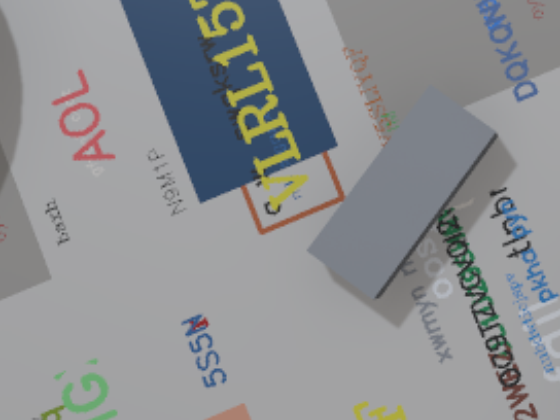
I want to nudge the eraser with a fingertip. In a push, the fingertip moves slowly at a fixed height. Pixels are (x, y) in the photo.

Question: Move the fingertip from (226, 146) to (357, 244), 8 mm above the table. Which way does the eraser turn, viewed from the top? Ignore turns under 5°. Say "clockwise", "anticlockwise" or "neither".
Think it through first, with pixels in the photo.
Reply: In the photo, it goes mostly right.
The center of mass is at (405, 191).
The push's line passes below the center of mass.
Pushing right, below the center of mass, turns it counterclockwise.
Answer: anticlockwise
